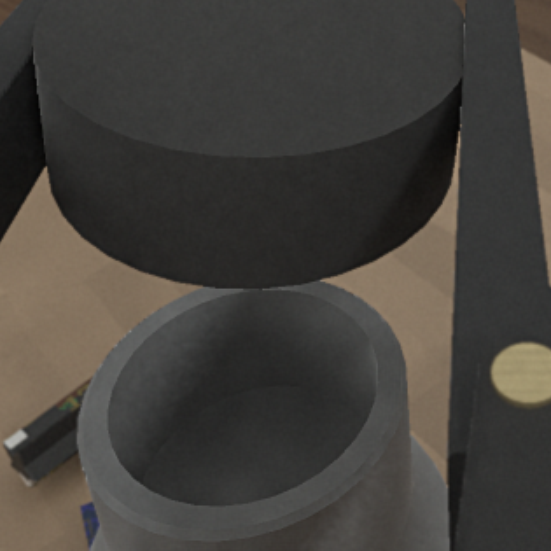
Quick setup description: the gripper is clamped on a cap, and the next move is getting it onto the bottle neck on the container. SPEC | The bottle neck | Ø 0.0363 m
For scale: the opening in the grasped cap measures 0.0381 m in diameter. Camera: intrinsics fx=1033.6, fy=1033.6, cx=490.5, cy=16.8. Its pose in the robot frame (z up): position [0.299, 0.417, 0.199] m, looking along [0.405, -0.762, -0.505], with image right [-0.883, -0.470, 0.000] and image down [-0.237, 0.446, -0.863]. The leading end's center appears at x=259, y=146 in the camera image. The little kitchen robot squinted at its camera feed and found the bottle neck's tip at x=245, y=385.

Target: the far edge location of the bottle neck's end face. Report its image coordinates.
x=231, y=279
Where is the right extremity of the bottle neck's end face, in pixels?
x=396, y=350
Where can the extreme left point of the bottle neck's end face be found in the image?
x=83, y=424
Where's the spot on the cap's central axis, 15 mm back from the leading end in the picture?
x=261, y=27
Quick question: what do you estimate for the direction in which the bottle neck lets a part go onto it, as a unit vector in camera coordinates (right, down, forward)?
[0.00, 0.86, 0.50]
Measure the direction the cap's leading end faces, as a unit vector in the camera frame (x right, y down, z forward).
[-0.13, 0.85, 0.51]
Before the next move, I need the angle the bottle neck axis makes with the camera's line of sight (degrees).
41.7 deg
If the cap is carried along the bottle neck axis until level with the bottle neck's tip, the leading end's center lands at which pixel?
x=284, y=323
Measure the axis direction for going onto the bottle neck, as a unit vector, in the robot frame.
[0.00, 0.00, -1.00]
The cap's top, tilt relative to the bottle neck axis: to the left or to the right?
right
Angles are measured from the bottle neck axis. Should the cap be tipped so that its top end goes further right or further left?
left
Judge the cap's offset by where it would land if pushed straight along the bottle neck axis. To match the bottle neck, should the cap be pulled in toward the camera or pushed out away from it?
Pulled in
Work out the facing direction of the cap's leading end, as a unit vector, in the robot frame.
[0.11, 0.05, -0.99]
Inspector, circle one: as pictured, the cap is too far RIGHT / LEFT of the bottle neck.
Right
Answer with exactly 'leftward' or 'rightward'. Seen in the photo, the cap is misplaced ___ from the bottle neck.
rightward
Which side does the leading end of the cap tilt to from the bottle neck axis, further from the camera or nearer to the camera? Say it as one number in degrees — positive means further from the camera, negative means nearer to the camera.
+2.5
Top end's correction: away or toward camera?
away
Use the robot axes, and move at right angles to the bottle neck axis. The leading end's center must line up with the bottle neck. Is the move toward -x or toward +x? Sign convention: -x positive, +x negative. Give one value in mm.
+1.9
